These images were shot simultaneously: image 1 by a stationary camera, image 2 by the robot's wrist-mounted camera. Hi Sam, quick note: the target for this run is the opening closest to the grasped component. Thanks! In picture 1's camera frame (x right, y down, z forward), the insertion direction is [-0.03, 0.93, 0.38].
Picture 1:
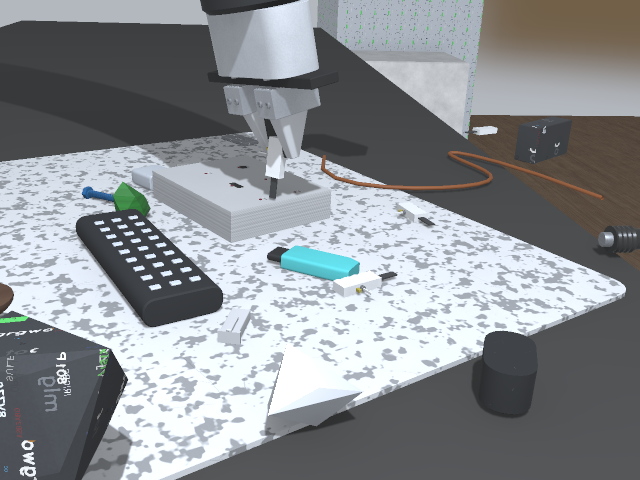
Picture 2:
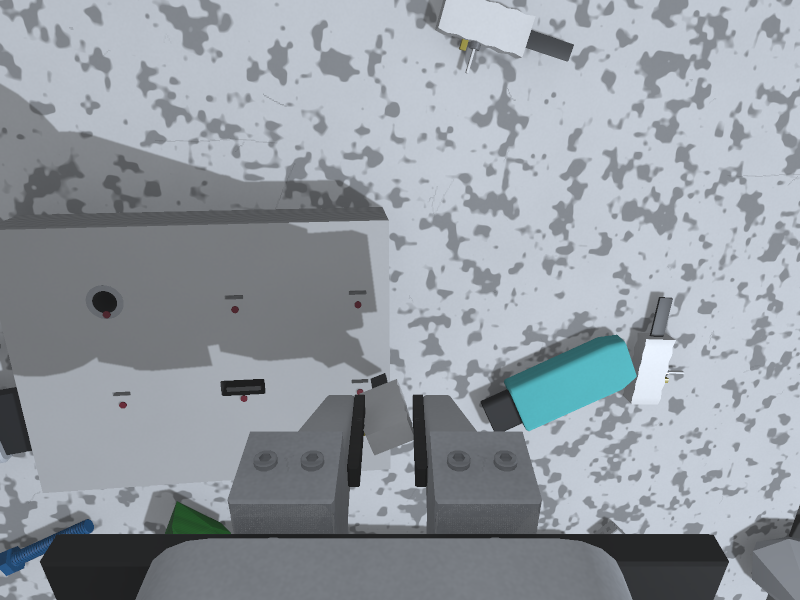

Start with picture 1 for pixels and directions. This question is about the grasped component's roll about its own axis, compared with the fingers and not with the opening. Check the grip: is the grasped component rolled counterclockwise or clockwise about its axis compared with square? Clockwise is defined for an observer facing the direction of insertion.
counterclockwise
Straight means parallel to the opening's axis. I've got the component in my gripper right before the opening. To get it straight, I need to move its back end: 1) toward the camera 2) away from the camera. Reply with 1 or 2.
1
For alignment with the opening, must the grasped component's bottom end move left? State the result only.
yes
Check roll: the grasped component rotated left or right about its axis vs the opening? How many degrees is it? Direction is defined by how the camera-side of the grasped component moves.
20° right
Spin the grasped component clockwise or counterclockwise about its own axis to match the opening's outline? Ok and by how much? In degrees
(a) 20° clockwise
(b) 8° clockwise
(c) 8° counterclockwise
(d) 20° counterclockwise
a
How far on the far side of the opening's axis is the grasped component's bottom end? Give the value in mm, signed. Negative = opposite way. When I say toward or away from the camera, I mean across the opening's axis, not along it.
-3
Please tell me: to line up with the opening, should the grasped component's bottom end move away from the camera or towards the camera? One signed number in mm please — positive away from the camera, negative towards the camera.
3
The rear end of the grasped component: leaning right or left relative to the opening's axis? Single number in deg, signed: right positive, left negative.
5
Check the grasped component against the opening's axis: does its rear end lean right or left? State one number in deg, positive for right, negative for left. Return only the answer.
5
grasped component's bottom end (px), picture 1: [272, 197]
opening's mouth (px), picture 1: [265, 198]
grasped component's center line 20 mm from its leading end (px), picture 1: [275, 166]
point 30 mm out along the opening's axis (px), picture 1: [265, 152]
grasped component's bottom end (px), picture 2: [378, 377]
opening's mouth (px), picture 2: [359, 381]
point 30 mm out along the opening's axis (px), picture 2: [365, 438]
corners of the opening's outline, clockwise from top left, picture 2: [351, 379], [368, 379], [368, 382], [351, 383]
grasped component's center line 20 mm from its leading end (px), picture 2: [384, 404]
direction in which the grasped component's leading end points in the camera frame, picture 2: [-0.10, -0.22, 0.97]
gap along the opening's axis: 2 mm
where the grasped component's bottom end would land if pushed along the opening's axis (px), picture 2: [377, 374]
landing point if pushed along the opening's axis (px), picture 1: [272, 200]
